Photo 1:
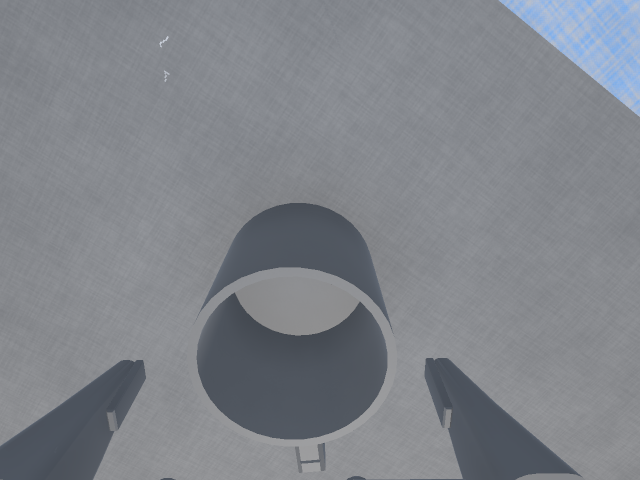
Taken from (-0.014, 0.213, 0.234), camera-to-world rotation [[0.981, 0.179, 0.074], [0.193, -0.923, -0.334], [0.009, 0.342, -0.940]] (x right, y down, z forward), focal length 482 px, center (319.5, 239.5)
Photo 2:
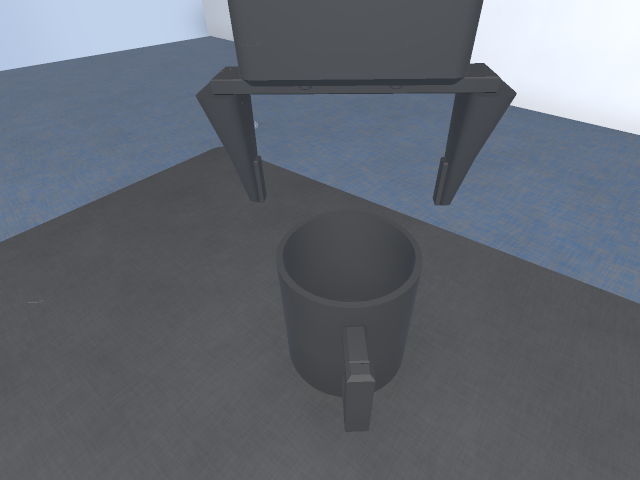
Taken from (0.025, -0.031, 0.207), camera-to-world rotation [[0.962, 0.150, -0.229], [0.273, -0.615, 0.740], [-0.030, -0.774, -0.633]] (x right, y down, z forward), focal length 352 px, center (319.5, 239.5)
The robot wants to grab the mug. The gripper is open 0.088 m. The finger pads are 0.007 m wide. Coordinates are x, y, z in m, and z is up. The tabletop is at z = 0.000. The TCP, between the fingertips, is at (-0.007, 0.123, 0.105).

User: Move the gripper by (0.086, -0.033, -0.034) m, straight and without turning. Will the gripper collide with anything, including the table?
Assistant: Yes

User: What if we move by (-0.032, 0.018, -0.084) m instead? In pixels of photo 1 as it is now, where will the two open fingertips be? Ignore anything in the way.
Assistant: (138, 216) and (329, 215)

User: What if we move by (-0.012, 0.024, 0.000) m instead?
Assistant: (108, 295) and (405, 293)

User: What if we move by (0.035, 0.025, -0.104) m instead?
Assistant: (287, 217) and (461, 216)
